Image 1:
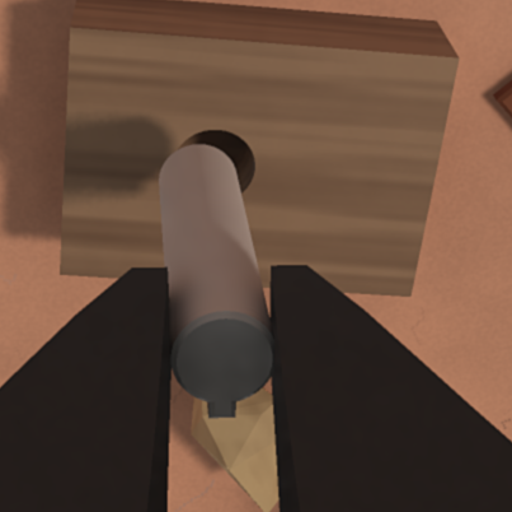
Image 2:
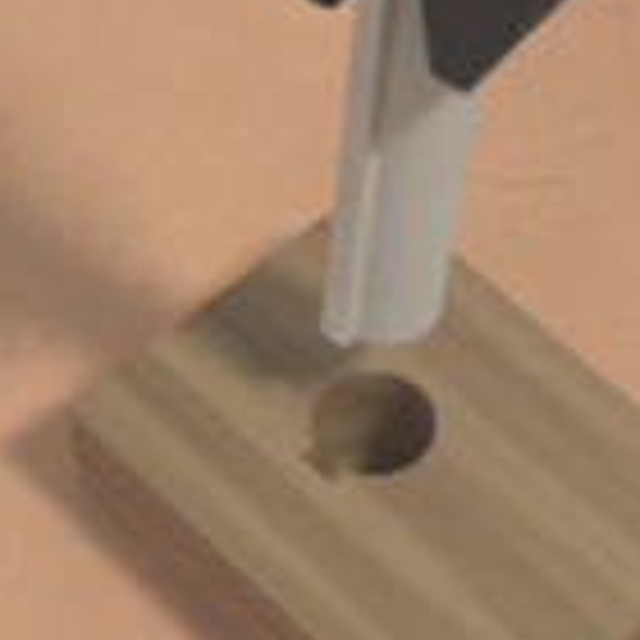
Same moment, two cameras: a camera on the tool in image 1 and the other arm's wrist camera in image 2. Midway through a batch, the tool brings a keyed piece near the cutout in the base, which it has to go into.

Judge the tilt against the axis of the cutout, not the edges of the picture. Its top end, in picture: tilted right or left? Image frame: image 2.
right
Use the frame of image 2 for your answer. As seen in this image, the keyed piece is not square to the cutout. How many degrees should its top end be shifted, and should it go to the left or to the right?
5 degrees, to the left
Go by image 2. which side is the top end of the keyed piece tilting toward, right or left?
right
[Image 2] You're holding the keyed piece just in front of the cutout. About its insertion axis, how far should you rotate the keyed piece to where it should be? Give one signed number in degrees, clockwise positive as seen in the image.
+4°
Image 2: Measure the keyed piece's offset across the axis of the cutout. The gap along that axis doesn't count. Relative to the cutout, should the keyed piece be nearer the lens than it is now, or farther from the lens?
Nearer
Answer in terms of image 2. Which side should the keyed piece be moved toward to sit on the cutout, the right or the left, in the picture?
left
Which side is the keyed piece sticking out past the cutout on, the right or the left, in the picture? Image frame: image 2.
right
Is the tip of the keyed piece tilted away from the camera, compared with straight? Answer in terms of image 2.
No
